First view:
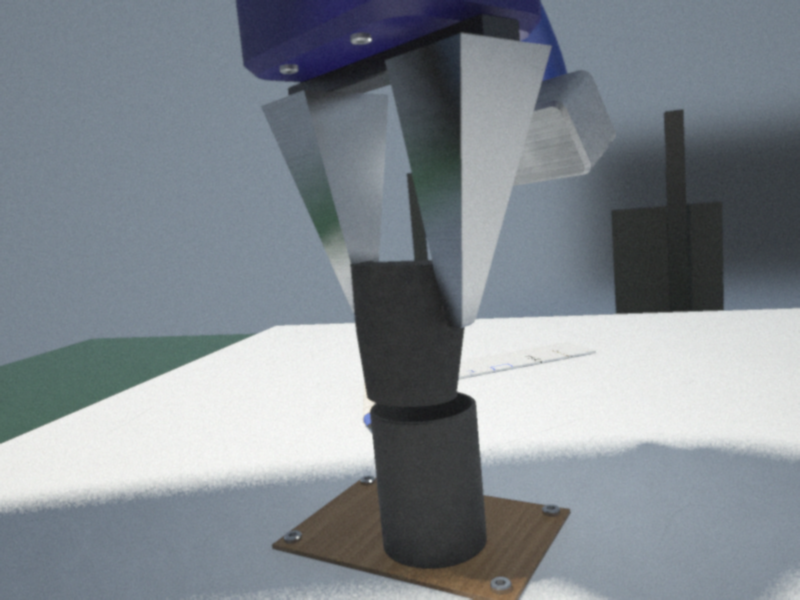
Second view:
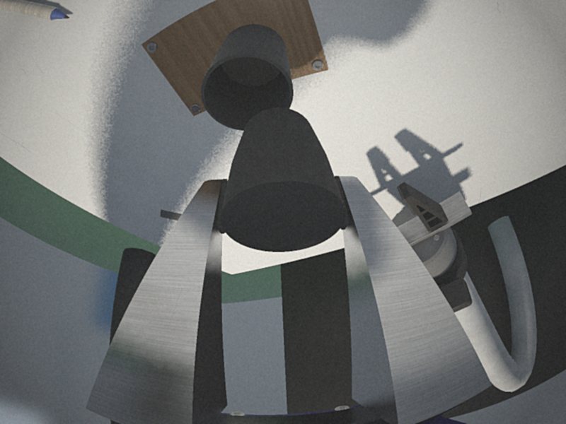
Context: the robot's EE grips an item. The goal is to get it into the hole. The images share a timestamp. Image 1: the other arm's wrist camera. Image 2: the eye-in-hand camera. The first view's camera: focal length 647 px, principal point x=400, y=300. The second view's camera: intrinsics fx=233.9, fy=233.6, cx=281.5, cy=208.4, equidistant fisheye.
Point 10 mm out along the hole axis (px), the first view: x=420, y=376
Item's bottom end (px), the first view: x=411, y=394
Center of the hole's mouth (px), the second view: x=246, y=96

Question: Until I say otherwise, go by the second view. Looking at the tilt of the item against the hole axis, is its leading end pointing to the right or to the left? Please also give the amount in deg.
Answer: 0°
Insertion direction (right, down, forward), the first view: [0.09, 0.98, 0.15]
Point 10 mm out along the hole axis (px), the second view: x=244, y=110

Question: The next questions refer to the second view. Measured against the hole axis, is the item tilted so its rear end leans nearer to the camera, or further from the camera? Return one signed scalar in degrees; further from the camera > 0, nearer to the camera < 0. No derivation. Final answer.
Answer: -5
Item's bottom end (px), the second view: x=278, y=137
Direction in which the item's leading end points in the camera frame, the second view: [-0.05, -0.80, 0.60]
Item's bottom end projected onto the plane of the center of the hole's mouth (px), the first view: x=414, y=424
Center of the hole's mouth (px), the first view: x=422, y=405
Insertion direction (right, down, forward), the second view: [-0.04, -0.85, 0.53]

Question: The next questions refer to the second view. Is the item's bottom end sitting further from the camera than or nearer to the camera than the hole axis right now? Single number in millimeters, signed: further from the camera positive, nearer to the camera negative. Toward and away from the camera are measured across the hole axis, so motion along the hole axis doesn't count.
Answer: 13.4

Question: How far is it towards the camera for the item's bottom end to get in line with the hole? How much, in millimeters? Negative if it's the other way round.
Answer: 13.4

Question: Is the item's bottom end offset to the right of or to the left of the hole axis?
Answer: Right

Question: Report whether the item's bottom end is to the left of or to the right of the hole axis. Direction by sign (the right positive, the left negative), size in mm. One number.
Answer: 12.8
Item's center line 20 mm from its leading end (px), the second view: x=280, y=173
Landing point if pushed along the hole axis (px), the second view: x=277, y=123
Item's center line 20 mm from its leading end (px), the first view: x=410, y=330
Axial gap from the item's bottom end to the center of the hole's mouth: 9.4 mm

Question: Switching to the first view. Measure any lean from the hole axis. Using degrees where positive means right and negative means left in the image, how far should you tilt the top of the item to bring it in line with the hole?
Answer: -4°

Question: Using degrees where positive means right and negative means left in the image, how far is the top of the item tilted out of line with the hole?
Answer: 4°

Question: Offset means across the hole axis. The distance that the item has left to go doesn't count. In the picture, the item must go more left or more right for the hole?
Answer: More right

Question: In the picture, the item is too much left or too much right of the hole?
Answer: Too much left
